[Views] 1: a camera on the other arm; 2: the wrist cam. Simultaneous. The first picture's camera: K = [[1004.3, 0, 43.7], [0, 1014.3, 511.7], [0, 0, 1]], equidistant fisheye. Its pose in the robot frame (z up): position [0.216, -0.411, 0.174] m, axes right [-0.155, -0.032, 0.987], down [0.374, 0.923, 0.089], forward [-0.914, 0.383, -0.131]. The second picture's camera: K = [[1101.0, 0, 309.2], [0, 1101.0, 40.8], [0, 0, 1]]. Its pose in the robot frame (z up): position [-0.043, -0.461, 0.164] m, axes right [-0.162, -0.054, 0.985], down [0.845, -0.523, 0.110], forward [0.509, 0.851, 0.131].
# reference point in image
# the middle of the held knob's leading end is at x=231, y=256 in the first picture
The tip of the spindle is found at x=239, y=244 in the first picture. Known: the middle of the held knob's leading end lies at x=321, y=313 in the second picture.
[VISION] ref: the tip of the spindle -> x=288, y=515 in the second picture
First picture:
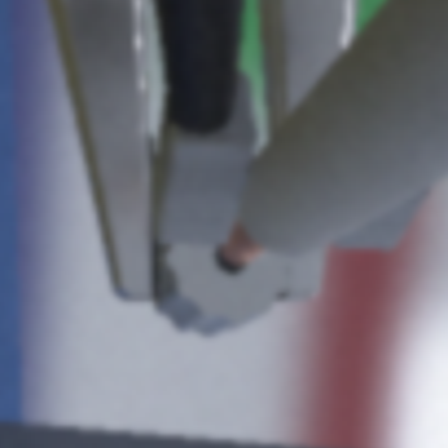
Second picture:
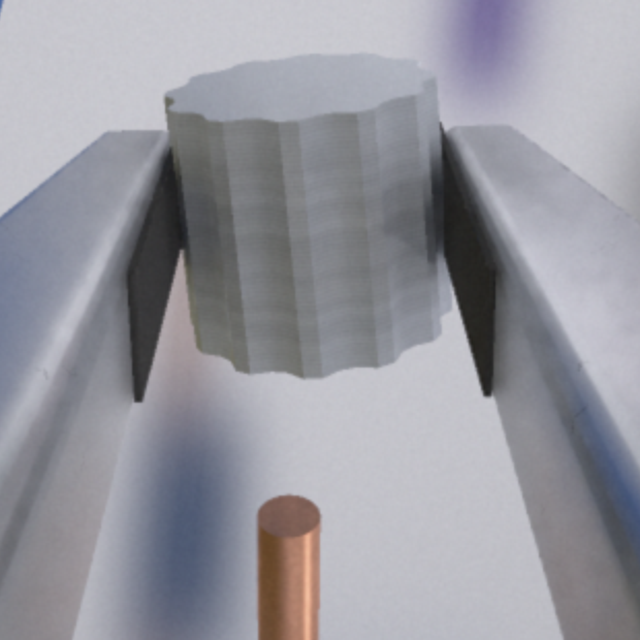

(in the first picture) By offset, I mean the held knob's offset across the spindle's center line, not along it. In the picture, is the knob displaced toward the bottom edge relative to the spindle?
No
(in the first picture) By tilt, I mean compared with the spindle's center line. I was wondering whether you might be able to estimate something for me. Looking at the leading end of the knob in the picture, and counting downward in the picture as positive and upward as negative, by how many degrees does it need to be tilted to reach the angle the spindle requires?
+4°
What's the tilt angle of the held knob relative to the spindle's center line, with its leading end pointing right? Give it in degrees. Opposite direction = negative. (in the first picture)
6
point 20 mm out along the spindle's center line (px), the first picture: x=218, y=261
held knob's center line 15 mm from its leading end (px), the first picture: x=211, y=271
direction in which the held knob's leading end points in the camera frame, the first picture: [0.09, 0.04, -1.00]
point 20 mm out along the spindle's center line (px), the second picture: x=289, y=336
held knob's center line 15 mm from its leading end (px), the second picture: x=306, y=159
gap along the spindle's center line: 2.32 cm
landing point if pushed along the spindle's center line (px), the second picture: x=318, y=525
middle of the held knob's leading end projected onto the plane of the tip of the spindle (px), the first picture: x=256, y=235
